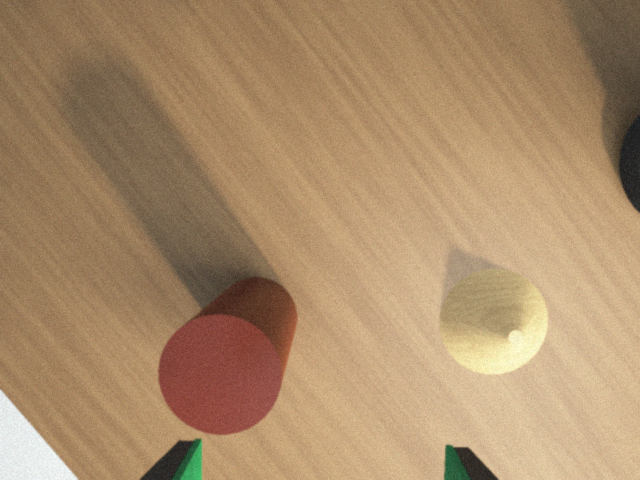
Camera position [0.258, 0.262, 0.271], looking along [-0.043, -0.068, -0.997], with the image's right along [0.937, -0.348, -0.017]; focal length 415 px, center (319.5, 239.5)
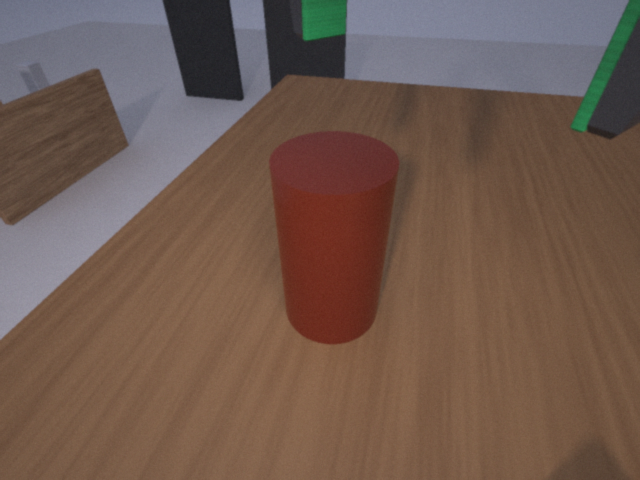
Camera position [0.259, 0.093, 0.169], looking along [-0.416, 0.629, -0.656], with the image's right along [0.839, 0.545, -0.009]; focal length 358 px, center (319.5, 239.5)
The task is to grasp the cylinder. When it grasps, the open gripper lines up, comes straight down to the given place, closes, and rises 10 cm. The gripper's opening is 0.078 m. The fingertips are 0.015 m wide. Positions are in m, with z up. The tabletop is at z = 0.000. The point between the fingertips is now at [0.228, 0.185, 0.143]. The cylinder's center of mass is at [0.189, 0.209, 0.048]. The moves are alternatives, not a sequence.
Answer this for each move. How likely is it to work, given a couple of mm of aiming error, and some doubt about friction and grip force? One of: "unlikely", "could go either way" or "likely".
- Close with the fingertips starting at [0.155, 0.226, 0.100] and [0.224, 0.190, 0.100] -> unlikely
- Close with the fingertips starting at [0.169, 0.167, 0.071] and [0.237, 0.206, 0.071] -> unlikely
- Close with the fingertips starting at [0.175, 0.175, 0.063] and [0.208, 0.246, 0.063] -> likely
